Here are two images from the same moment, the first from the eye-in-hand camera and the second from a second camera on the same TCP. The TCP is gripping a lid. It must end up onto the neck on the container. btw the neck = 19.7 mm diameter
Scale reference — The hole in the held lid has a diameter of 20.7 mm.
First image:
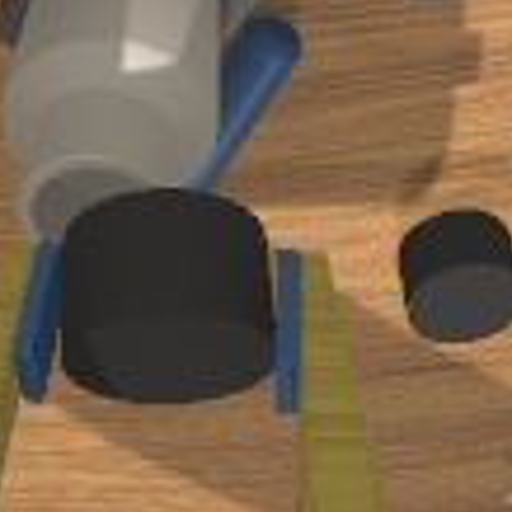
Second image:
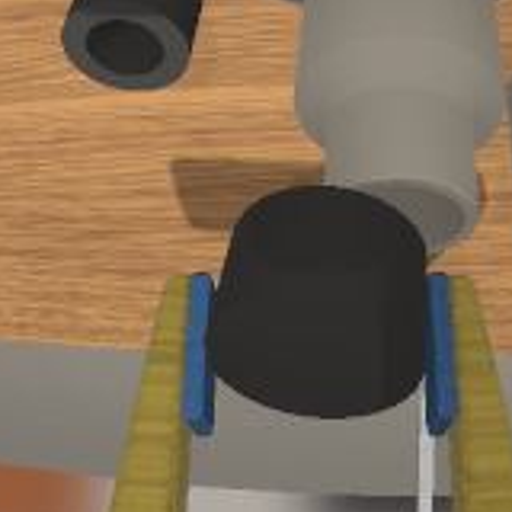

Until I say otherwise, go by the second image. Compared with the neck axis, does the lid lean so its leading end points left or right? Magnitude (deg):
3° right
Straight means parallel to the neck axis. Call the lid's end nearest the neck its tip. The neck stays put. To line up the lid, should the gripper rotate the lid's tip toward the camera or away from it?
Rotate the tip 14° toward the camera.
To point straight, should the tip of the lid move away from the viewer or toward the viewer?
toward
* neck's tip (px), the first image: [95, 218]
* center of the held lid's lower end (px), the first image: [164, 243]
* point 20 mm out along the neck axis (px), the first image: [79, 343]
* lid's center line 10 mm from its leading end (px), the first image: [168, 318]
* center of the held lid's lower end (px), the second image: [328, 256]
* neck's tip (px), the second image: [400, 221]
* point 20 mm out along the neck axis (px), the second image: [398, 375]
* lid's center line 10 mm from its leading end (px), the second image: [318, 322]
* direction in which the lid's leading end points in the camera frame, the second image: [0.12, -0.71, 0.69]
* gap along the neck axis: 0.5 cm
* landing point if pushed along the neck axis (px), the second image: [330, 220]
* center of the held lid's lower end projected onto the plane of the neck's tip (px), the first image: [166, 214]
